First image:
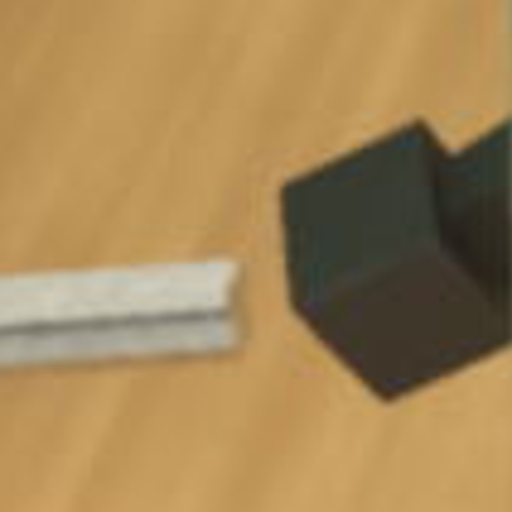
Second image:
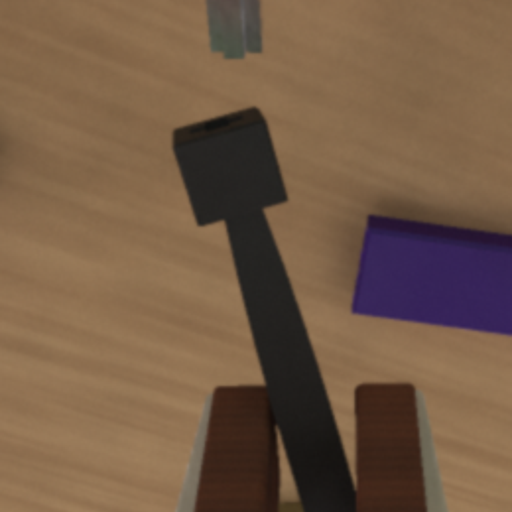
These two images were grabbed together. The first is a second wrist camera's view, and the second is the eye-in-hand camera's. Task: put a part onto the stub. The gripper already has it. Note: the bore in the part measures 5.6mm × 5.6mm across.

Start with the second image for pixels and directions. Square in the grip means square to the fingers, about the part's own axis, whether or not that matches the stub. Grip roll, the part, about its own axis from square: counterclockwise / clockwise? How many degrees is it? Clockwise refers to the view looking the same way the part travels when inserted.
Clockwise, 10°
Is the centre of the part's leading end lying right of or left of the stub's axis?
Left
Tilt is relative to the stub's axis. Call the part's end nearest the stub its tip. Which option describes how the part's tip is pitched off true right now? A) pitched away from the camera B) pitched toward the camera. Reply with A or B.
A
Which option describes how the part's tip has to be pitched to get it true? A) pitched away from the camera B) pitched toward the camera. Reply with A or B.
B
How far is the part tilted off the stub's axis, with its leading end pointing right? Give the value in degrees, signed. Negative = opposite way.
-12
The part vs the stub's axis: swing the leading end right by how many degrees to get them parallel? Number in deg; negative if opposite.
12
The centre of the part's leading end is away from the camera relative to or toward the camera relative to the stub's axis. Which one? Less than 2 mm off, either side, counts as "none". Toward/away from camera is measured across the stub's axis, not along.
Toward
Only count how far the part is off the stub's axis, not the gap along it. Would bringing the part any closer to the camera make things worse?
Yes
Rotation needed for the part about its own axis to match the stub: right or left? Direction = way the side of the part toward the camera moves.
Left
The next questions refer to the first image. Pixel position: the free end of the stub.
(240, 310)
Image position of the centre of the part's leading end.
(330, 296)
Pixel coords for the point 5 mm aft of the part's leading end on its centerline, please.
(414, 257)
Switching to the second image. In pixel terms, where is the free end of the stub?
(237, 48)
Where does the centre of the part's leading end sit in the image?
(216, 124)
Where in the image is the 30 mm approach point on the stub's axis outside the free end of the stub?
(255, 282)
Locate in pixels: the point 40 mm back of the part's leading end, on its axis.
(315, 454)
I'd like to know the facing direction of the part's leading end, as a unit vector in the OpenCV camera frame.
[-0.24, -0.90, -0.37]
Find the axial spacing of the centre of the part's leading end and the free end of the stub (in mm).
6.1 mm
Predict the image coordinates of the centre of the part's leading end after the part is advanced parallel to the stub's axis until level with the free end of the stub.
(211, 67)
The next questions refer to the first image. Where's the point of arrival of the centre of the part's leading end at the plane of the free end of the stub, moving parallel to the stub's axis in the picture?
(213, 305)
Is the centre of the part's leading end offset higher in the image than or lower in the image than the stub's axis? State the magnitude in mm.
Higher, 0.3 mm
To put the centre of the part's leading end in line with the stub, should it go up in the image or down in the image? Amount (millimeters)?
Down, 0.3 mm
